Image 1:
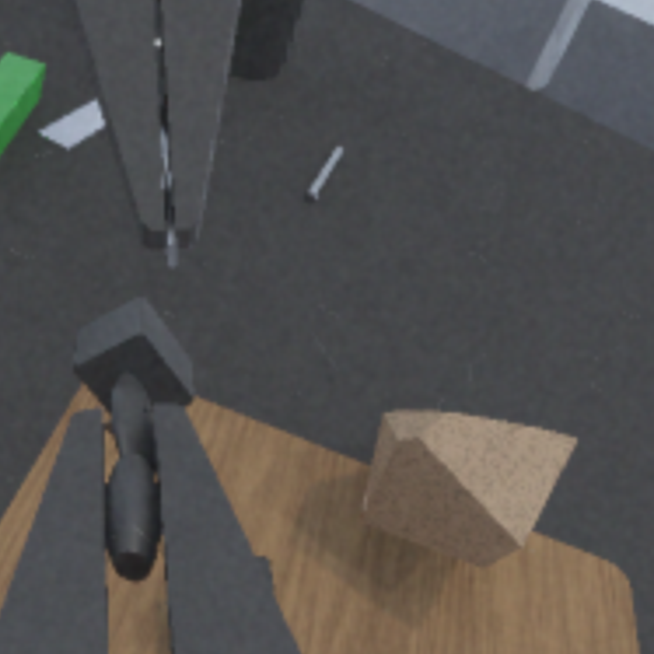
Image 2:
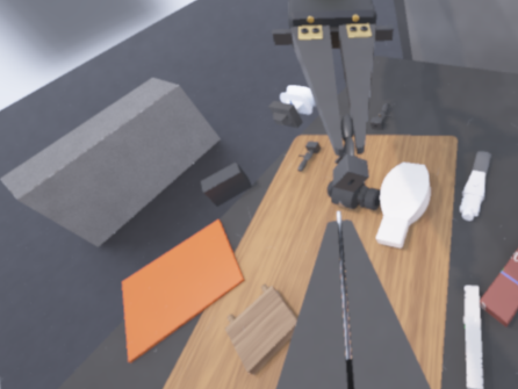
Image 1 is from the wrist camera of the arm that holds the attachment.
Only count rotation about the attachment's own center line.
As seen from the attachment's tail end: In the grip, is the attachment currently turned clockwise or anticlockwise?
Anticlockwise
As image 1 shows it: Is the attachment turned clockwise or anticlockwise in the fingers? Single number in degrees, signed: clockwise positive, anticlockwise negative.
-30
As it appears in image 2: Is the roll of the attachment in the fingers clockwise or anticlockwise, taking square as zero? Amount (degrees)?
30 deg clockwise
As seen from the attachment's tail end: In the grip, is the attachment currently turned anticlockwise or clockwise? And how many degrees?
30 deg anticlockwise
